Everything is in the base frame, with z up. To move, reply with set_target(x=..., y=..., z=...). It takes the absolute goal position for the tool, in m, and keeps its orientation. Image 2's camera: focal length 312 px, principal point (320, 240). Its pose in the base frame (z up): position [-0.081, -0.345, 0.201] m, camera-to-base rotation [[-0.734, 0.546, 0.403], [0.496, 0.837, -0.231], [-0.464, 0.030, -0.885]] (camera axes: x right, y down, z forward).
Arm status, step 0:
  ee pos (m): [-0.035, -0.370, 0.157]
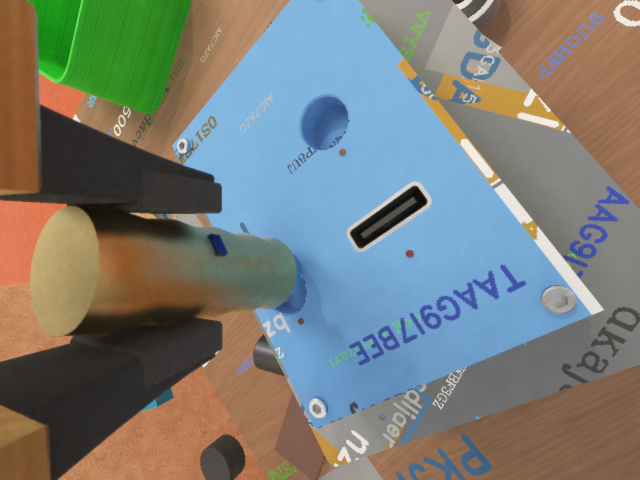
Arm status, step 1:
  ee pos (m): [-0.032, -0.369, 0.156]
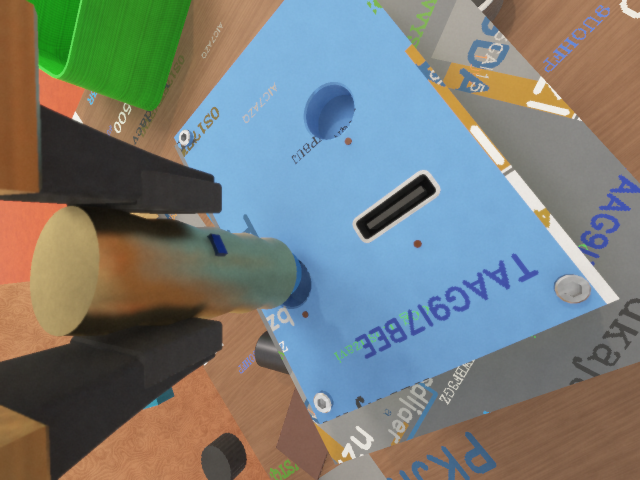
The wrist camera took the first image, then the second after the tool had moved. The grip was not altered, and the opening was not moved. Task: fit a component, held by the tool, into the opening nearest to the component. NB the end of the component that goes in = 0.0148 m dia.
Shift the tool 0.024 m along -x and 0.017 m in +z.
set_target(x=-0.056, y=-0.369, z=0.173)
